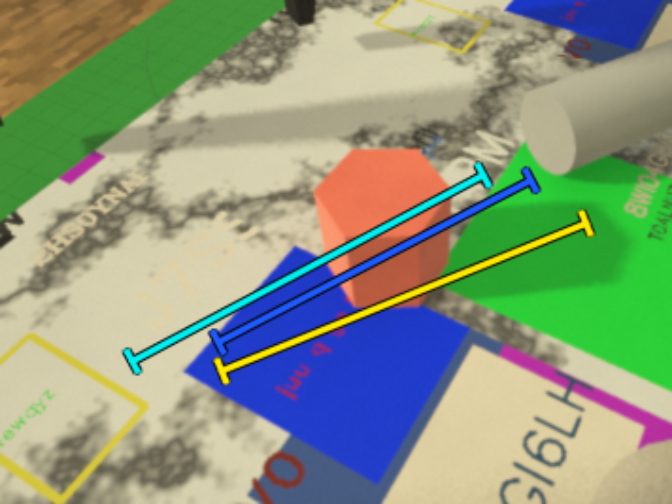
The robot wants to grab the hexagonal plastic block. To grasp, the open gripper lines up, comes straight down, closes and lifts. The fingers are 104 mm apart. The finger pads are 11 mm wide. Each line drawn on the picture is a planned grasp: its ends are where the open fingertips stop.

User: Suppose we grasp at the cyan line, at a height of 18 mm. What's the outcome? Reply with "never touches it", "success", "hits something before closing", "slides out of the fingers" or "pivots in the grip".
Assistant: success
